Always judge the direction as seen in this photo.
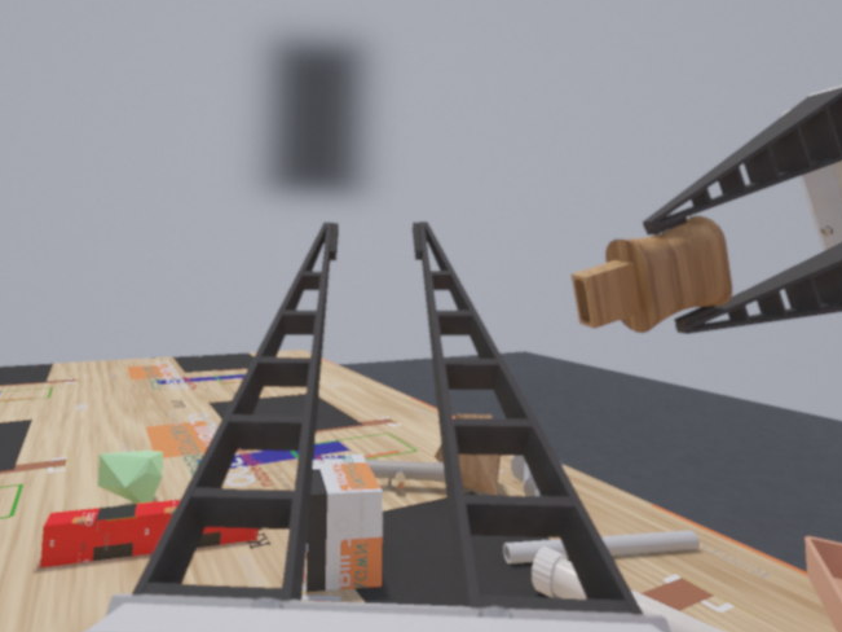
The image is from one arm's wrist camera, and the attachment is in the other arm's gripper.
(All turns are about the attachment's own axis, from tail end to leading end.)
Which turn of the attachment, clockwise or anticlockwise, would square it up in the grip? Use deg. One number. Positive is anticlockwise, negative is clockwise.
8
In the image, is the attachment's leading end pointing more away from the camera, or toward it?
Toward
